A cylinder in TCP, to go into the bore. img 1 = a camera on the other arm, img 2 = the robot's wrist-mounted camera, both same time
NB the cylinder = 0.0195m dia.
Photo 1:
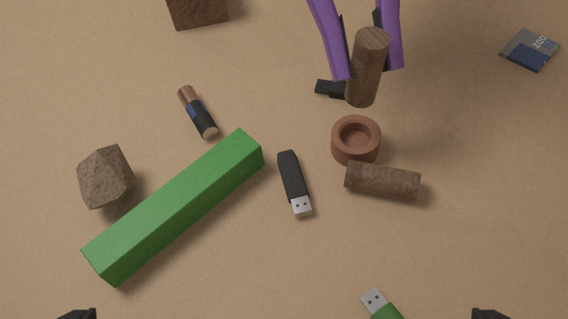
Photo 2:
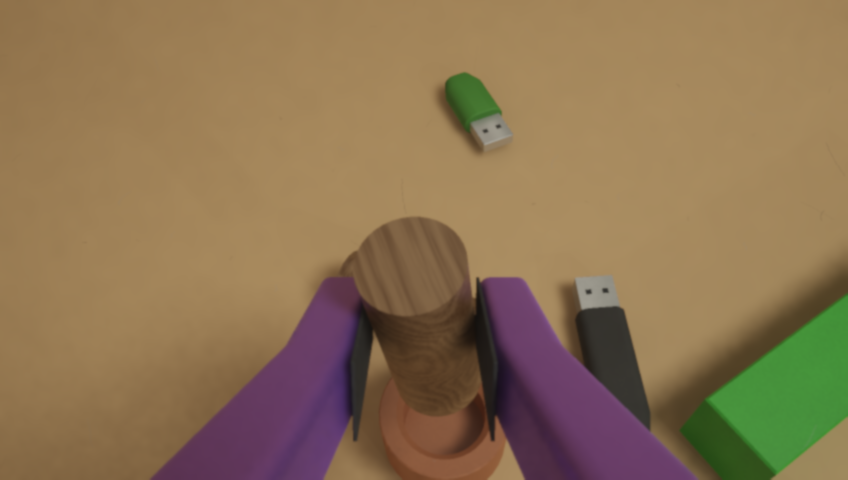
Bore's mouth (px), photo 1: [356, 133]
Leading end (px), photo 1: [359, 96]
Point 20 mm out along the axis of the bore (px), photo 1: [357, 115]
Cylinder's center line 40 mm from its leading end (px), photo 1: [370, 48]
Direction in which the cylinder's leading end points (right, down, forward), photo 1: [-0.01, 0.57, 0.82]
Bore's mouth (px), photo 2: [444, 411]
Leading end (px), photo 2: [438, 374]
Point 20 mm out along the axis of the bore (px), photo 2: [443, 382]
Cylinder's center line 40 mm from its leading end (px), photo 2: [415, 286]
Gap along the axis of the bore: 3.4 cm
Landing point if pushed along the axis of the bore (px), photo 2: [439, 425]
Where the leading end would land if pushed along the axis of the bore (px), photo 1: [356, 129]

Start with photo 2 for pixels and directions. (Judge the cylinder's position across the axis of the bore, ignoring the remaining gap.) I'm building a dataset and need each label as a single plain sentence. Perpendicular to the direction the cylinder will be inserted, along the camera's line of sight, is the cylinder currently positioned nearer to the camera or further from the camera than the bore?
It is positioned nearer to the camera.

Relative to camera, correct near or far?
Far

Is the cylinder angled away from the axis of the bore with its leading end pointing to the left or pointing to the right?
Right

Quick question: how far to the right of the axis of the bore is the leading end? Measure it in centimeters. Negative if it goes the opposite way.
-0.1

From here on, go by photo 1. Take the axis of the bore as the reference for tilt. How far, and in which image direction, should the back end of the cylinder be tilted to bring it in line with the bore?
5° to the left

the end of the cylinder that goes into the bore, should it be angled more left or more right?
right
